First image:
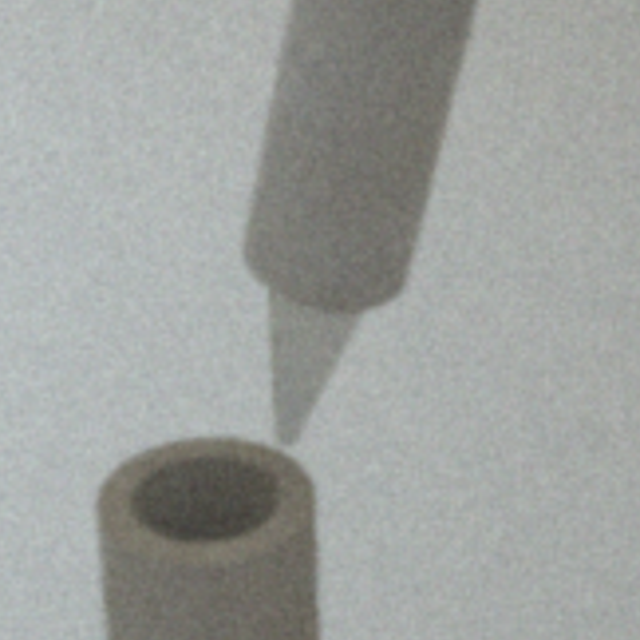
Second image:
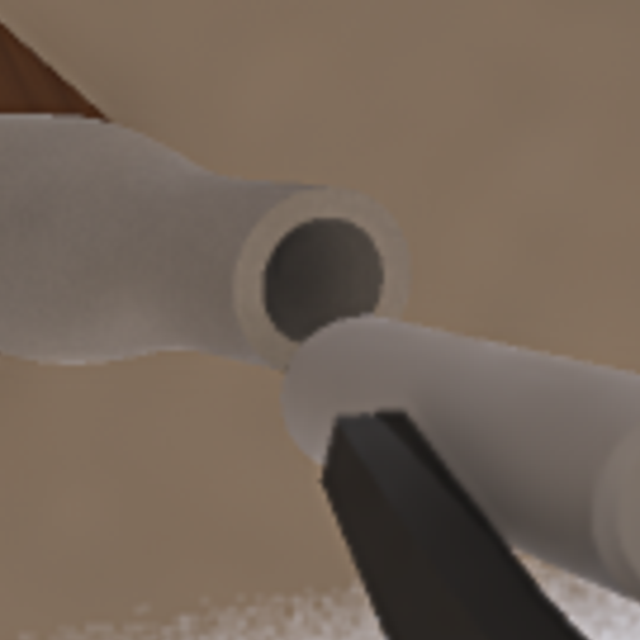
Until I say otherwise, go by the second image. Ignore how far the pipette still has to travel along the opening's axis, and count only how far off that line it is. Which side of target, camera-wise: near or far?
Near.
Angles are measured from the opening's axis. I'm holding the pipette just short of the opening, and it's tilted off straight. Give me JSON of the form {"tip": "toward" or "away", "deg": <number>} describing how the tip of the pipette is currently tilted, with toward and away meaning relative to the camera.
{"tip": "away", "deg": 13.7}
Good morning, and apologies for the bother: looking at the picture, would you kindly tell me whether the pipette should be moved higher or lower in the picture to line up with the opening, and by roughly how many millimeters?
Higher, by 8.7 mm
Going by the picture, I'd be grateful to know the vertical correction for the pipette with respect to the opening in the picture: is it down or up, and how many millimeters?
Up, 8.7 mm
